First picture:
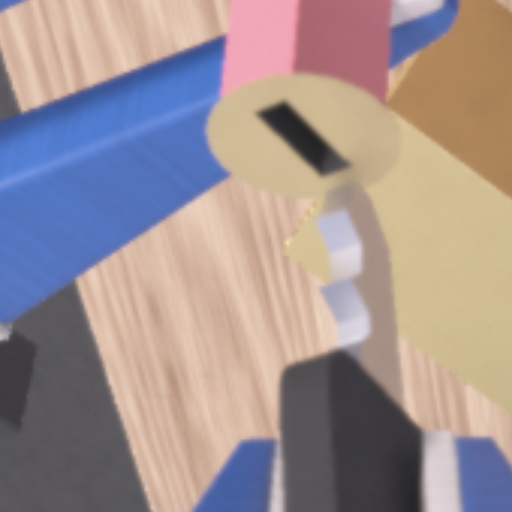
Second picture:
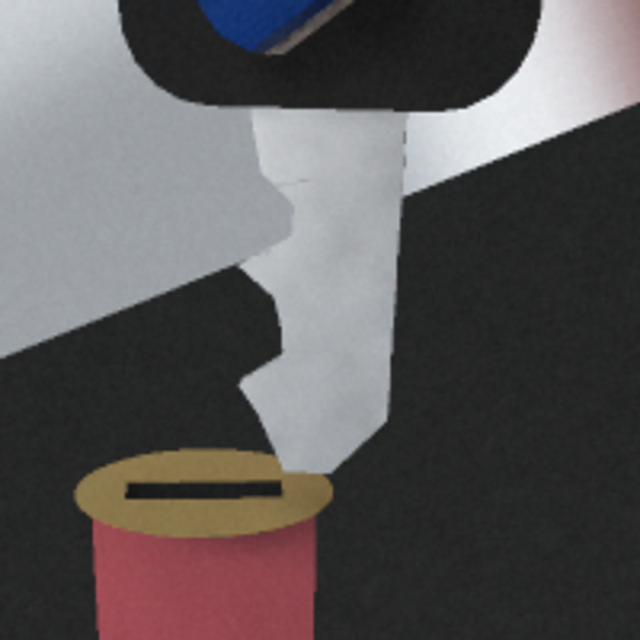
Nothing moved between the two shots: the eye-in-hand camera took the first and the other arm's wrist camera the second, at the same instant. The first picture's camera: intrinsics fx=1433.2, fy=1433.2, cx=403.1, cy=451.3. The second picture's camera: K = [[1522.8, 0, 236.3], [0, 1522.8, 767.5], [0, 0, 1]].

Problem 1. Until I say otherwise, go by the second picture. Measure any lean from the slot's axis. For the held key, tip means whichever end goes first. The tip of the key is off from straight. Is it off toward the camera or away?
toward
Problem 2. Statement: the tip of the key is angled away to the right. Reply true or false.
false
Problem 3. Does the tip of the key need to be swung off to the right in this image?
Yes.
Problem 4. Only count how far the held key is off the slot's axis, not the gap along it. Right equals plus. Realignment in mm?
-5.8 mm
